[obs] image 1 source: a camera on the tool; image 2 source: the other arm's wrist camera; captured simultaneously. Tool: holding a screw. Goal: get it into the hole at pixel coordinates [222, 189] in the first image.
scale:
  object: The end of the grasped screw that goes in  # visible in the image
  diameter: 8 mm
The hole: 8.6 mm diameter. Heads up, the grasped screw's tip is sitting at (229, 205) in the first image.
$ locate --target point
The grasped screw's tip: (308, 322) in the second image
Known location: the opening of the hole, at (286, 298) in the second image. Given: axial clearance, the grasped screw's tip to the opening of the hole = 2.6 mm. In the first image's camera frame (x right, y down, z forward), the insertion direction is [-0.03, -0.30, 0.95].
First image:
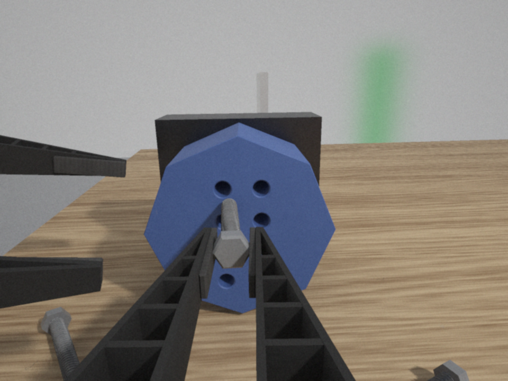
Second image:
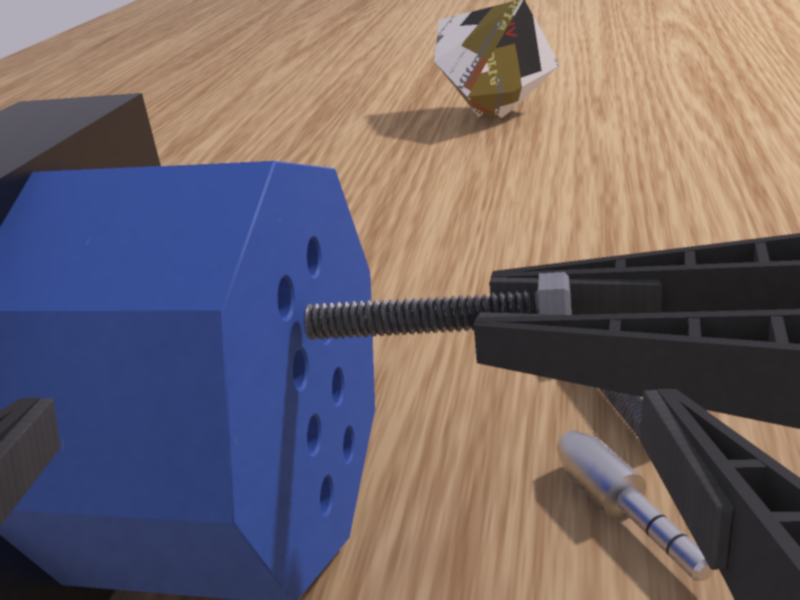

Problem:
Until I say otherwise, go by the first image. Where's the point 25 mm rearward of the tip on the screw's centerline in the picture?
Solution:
(230, 222)
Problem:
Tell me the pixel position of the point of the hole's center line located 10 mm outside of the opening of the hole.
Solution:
(221, 195)
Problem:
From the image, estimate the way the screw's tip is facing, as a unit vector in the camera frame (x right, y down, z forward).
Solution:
[-0.09, -0.27, 0.96]
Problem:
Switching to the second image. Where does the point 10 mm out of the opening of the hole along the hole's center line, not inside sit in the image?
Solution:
(331, 297)
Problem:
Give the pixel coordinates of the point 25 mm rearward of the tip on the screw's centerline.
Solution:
(422, 315)
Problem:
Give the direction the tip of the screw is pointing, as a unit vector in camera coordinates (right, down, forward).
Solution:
[-0.98, 0.06, 0.21]
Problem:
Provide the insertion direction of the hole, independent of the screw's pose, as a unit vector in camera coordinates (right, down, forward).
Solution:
[-0.97, 0.01, 0.25]
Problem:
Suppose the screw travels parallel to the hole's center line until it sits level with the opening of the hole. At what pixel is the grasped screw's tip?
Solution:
(297, 322)
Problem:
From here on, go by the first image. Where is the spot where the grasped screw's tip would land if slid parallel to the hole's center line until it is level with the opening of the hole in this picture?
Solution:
(229, 203)
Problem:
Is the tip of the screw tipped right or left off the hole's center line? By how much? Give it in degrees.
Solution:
3° left
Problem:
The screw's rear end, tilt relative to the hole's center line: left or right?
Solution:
Right
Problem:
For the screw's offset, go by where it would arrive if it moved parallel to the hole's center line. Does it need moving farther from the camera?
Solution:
No.
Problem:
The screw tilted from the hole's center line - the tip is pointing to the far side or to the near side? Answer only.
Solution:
Far side
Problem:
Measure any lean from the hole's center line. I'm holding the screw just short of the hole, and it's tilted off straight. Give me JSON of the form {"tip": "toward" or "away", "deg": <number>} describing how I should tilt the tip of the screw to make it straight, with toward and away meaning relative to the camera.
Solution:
{"tip": "toward", "deg": 2}
